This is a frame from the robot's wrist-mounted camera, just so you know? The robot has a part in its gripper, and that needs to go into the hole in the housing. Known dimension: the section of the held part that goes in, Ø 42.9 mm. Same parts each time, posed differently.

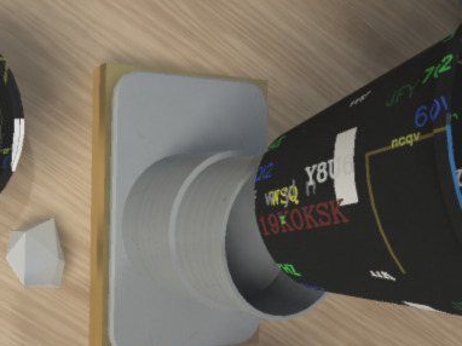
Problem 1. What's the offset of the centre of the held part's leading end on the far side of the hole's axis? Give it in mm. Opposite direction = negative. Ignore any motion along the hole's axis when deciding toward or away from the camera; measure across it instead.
-3.9

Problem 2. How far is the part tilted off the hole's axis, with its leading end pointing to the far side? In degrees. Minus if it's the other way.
1.3
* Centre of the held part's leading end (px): [319, 207]

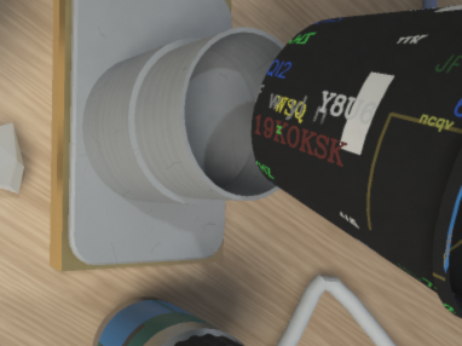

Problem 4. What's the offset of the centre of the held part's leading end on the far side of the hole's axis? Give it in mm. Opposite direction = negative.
4.5
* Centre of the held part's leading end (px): [317, 108]

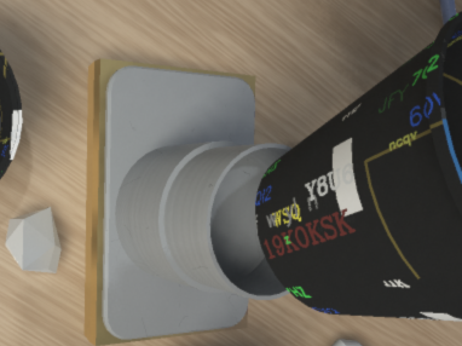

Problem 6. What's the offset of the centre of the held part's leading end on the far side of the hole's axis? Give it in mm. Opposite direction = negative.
-6.1

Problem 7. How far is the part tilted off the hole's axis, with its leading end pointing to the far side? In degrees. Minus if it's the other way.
1.7
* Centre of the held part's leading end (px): [322, 230]

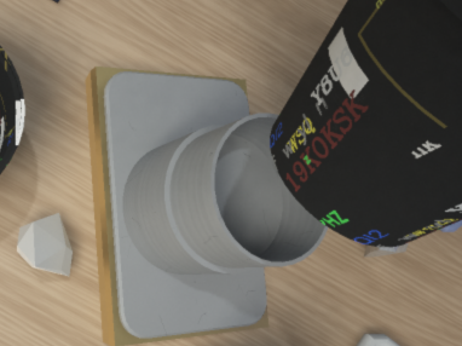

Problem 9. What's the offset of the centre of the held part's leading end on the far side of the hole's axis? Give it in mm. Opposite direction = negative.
-7.2
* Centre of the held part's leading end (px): [347, 171]

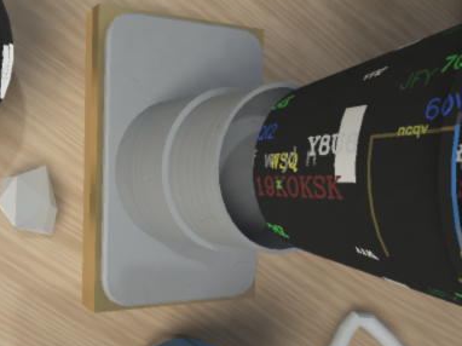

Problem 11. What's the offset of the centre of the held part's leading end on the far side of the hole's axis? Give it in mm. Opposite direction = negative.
0.0

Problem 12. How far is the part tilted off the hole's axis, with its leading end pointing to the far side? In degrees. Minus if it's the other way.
0.0
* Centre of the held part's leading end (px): [317, 168]

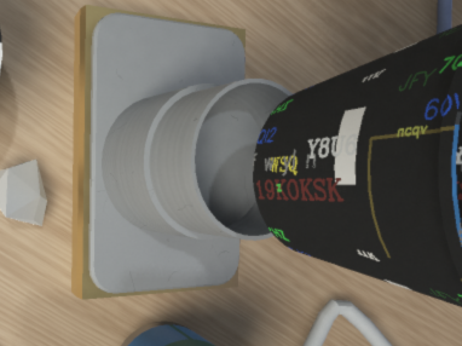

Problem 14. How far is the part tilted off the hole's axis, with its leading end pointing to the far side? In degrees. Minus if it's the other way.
0.0
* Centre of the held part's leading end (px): [317, 172]

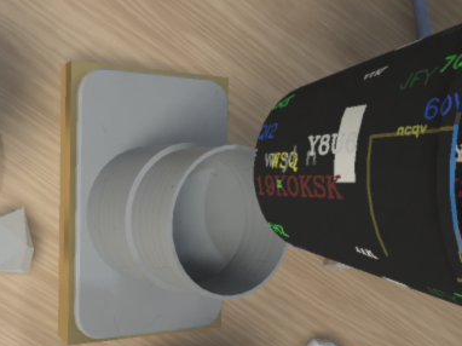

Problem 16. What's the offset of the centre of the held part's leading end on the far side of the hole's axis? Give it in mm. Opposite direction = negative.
2.4

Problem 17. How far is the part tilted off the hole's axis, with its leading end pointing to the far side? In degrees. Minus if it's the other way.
0.5
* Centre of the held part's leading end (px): [318, 168]
